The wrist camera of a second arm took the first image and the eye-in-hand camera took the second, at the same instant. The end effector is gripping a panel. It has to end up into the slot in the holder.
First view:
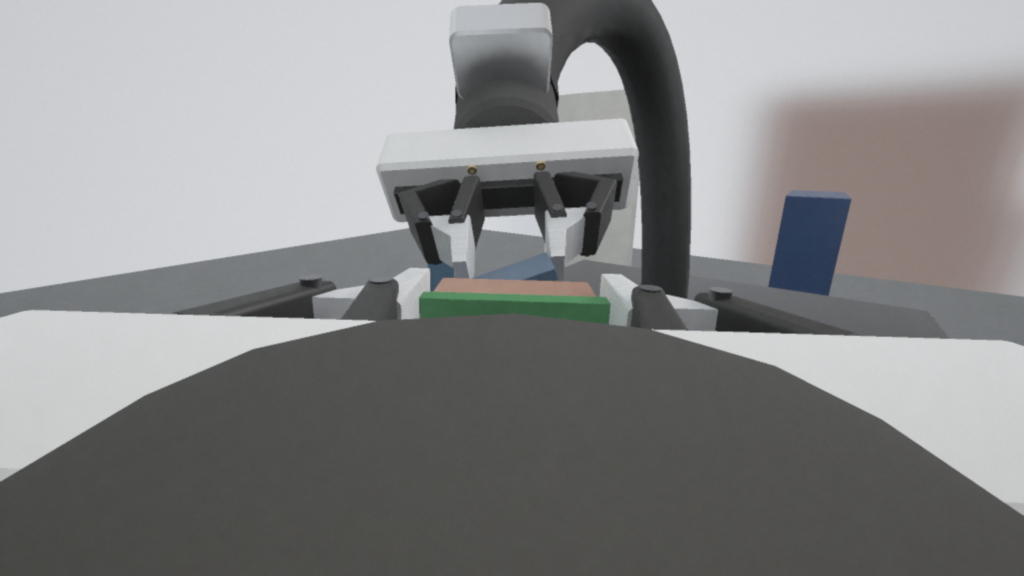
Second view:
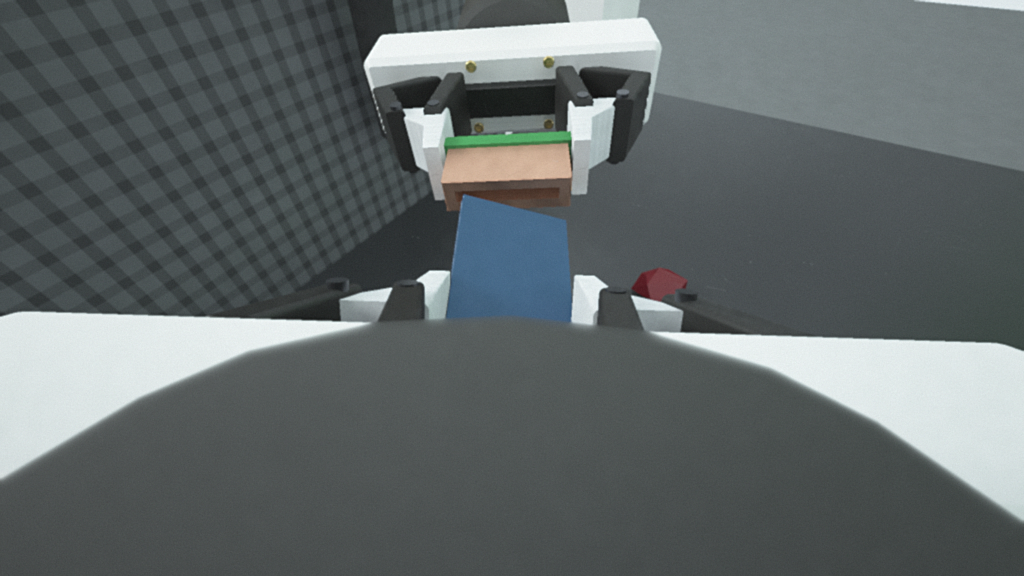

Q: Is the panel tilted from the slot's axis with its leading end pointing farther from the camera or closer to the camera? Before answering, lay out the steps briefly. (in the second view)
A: If it were straight, the panel would be seen about 39° from end-on
It's seen about 43° from end-on
Its tail end leans 43 - 39 = 4° farther from the camera, so its leading end points closer to the camera
=> closer
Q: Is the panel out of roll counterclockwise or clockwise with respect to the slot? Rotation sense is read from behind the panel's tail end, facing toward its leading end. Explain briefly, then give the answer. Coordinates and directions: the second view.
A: Across its leading end, its midline runs from (462, 198) to (563, 223)
Matched to the slot, that would run from (462, 212) to (568, 209)
So it's rolled about 21° clockwise
=> clockwise
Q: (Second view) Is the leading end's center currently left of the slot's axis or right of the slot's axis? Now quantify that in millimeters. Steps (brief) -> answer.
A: Leading end at (514, 211), slot at (507, 194)
Gap along the axis ≈ 9.2 mm
Pushed straight in, it lands at (515, 194)
Its miss has a component of 8.0 px right
Scale that way ≈ 2.86 px/mm
Offset = 8.0 / 2.86 = 2.8 mm
=> 2.8 mm right
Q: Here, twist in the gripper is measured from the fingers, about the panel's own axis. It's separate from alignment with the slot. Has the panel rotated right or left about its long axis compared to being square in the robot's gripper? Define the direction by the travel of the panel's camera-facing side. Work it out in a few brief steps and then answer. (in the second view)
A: Across its leading end, its midline runs from (462, 198) to (563, 223)
Square in the fingers, that would run from (461, 209) to (567, 213)
So it's rolled about 16° right
=> right
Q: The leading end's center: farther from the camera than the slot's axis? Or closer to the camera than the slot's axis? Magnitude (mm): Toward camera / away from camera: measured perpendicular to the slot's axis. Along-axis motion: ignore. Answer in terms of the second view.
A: 0.3 mm closer
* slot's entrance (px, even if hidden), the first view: (514, 299)
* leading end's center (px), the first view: (506, 291)
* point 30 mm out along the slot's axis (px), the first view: (515, 276)
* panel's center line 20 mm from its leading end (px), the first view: (508, 280)
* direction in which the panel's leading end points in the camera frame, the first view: [-0.02, 0.19, -0.98]
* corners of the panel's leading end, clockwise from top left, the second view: (463, 193), (566, 219), (561, 227), (461, 202)
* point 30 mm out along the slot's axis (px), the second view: (504, 255)
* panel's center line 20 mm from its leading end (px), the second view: (513, 256)
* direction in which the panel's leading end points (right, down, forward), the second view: [0.03, -0.80, 0.60]
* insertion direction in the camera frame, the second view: [0.02, -0.75, 0.66]
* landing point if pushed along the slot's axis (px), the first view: (505, 299)
